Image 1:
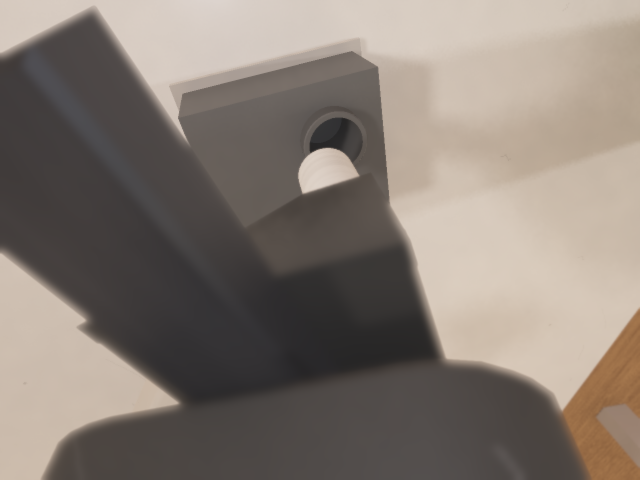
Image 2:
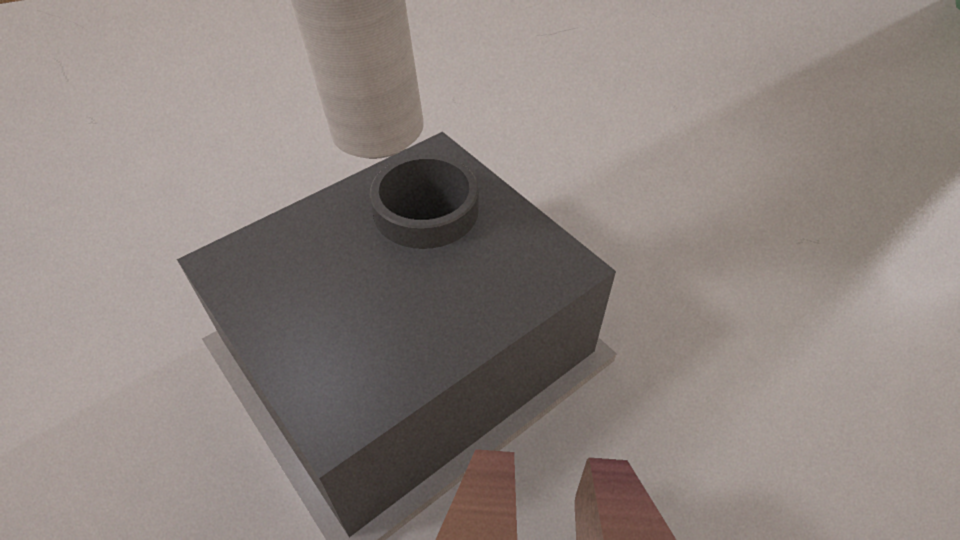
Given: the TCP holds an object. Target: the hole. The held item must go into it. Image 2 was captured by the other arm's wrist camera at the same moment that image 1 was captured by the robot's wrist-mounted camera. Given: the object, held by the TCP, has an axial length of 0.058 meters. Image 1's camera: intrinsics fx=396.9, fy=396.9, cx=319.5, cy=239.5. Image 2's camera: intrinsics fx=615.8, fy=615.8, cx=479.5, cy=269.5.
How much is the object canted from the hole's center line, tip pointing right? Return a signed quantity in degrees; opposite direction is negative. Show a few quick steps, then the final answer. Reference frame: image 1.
Tip at [324, 172]
10 mm back along its center line: [330, 185]
If it were straight, that would be at [332, 185]
The difference has a component of 1.9 px left
At about 3.21 px/mm, that's 1.9 / 3.21 = 0.6 mm
Its rear end leans asin(0.6 / 10) = 3° that way, so its tip points right
Answer: 3
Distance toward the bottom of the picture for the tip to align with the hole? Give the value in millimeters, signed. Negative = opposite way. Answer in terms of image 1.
-1.3
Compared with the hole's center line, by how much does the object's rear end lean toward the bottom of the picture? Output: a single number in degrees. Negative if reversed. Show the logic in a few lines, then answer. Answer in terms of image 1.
Tip at [324, 172]
10 mm back along its center line: [330, 185]
If it were straight, that would be at [332, 185]
The difference has a component of 0.4 px toward the top of the picture
At about 2.96 px/mm, that's 0.4 / 2.96 = 0.1 mm
Its rear end leans asin(0.1 / 10) = 1° that way, so its tip points toward the bottom of the picture
Answer: -1
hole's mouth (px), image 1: [336, 144]
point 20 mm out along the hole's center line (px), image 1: [352, 167]
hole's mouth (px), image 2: [424, 188]
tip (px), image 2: [379, 135]
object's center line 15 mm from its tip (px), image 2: [363, 66]
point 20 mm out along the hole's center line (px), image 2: [417, 111]
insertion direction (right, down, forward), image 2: [0.00, 0.65, 0.76]
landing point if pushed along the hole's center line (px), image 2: [389, 204]
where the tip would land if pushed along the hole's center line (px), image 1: [312, 150]
